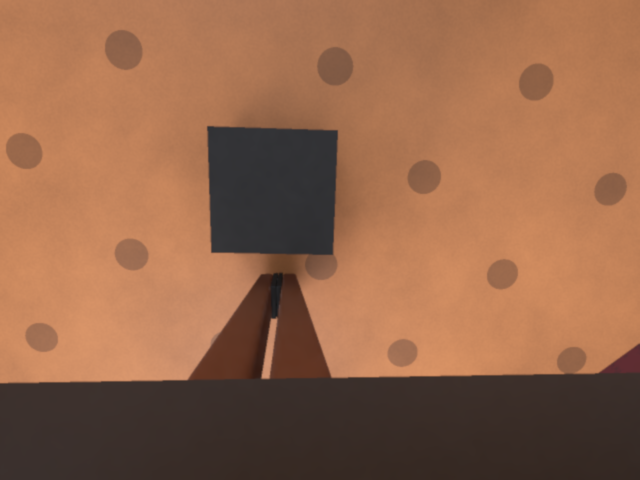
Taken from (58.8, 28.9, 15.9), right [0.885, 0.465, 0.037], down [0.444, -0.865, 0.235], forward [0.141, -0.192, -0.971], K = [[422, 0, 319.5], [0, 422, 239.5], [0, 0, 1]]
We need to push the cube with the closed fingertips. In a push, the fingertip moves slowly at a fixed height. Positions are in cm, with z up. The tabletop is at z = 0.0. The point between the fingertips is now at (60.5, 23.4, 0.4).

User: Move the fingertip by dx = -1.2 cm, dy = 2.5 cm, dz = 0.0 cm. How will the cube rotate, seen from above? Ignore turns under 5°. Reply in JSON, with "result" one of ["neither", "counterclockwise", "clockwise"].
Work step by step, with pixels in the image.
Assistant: The push goes from (278, 287) to (278, 217).
In the image, it goes mostly up.
The center of mass is at (276, 186). Projected to the push's height, it's at (279, 181).
The push's line passes through the center of mass.
Pushing up, through the center of mass, slides it with almost no turn.
Answer: {"result": "neither"}
